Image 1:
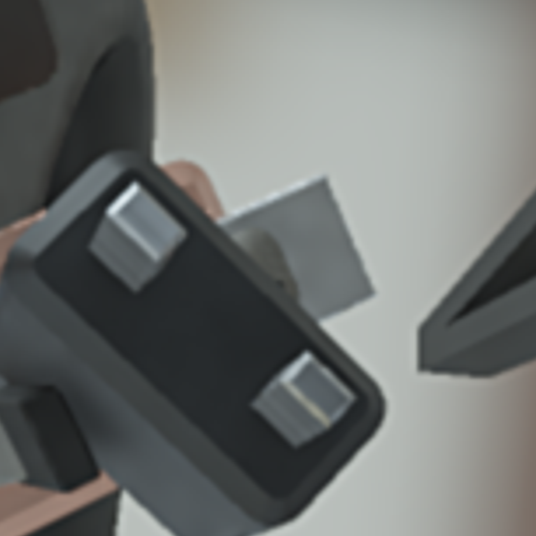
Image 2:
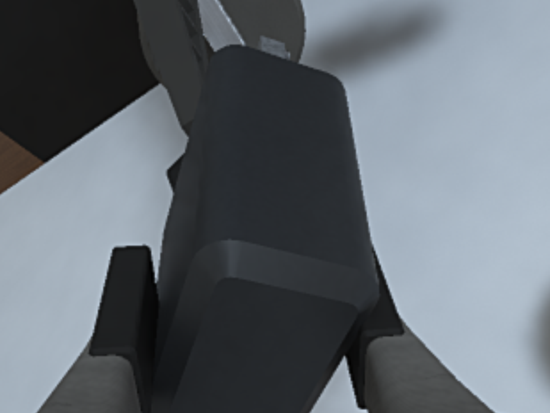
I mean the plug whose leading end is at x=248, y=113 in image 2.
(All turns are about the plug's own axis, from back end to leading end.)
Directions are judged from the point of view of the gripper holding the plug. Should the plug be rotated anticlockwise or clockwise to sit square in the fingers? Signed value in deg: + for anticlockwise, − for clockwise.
19

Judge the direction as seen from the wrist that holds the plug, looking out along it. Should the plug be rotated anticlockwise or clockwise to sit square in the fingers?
Anticlockwise

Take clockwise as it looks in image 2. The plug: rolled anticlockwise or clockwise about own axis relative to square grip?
Clockwise
